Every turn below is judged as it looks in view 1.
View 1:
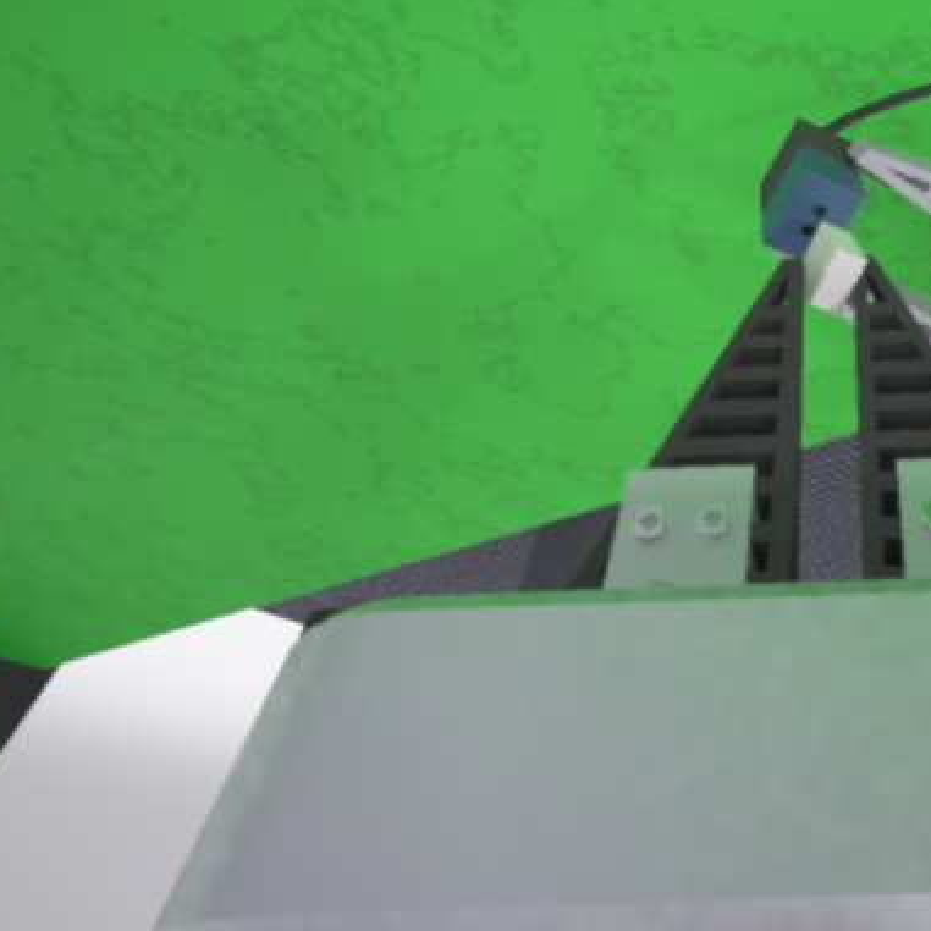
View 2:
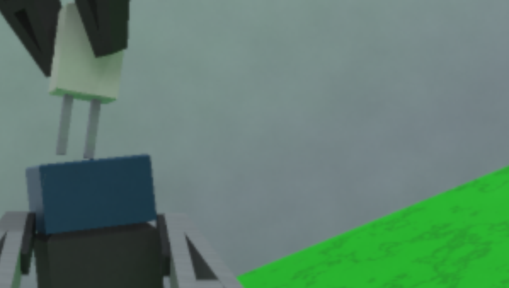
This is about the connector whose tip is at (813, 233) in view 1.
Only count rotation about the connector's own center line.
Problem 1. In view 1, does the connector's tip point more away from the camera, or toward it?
away

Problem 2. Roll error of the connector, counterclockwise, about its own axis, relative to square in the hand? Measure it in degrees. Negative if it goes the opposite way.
-28
